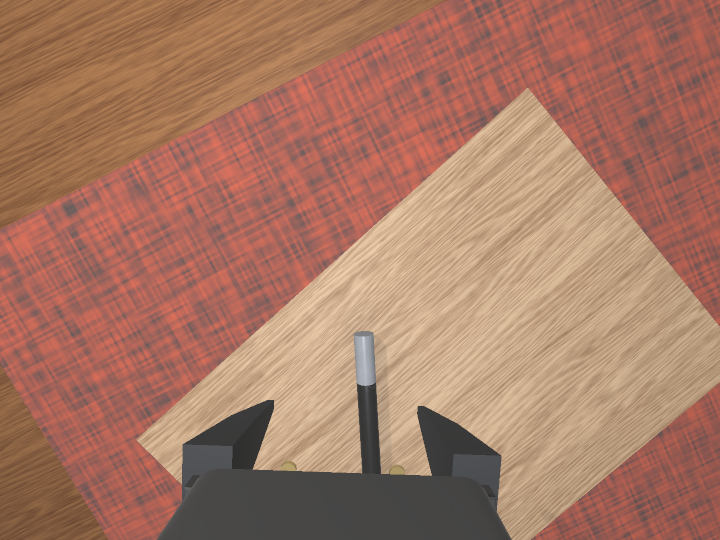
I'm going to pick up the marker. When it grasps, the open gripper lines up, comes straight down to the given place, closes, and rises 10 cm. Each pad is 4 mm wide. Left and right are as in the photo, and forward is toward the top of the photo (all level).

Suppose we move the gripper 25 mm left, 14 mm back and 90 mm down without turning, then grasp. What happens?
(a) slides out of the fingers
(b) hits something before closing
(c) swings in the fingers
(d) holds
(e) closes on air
b
